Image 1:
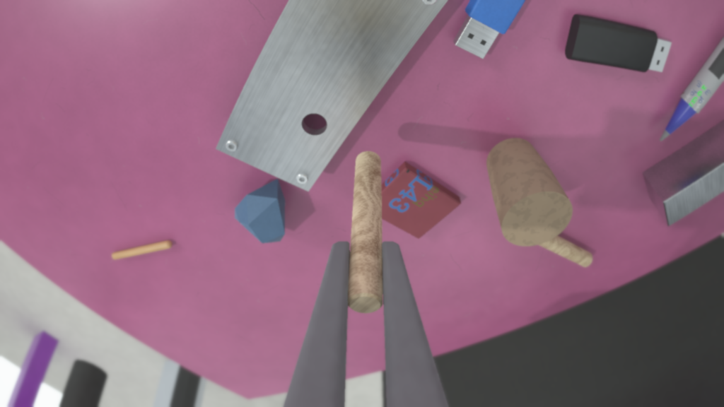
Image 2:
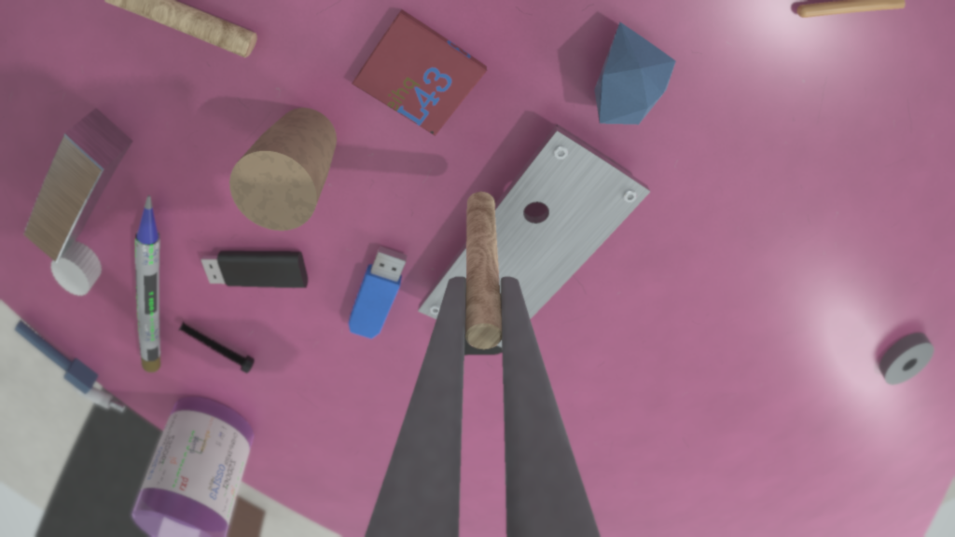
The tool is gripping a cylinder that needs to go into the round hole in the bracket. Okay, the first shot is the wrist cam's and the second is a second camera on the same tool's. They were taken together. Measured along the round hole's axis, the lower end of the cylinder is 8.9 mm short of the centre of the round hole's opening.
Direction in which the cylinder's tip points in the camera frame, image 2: [-0.02, -0.63, 0.78]
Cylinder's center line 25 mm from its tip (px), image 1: [367, 207]

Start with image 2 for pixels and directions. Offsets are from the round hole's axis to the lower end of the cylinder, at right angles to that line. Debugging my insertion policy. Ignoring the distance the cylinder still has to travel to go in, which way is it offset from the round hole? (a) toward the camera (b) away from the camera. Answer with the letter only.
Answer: a

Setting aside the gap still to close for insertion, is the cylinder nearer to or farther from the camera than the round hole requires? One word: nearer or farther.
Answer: nearer
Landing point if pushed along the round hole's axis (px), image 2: [480, 188]
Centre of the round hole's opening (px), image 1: [314, 124]
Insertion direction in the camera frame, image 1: [0.00, -0.66, 0.75]
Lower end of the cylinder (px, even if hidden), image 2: [480, 202]
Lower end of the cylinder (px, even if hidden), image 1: [368, 160]
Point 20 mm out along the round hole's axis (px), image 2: [541, 246]
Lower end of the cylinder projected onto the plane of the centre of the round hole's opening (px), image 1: [368, 146]
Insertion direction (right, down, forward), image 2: [0.00, -0.63, 0.78]
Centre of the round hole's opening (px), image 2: [536, 212]
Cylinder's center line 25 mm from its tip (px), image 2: [481, 247]

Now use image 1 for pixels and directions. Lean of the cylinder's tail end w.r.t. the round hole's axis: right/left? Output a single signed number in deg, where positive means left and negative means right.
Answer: +1.0
